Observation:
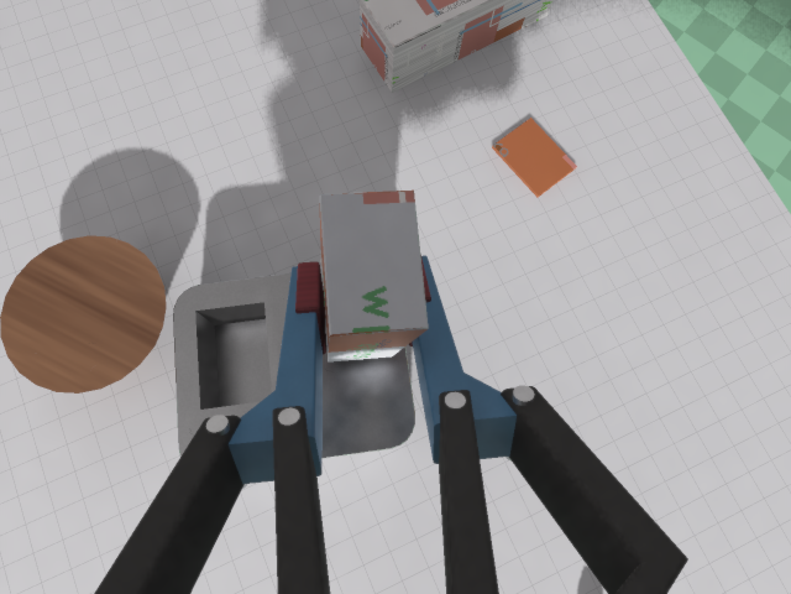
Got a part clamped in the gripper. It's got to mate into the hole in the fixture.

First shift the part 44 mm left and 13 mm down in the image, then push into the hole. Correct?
No. Tilt the part's back end 5 deg left and 4 deg up in the image, pivoting on its tip. Turn it 2 deg counterclockwise, as seen from its back end. Then make that move, and slide it straight in.

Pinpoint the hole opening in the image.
x=233, y=354

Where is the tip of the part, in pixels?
x=356, y=312

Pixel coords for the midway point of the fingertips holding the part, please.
x=361, y=281

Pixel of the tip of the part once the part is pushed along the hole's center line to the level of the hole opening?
x=357, y=319
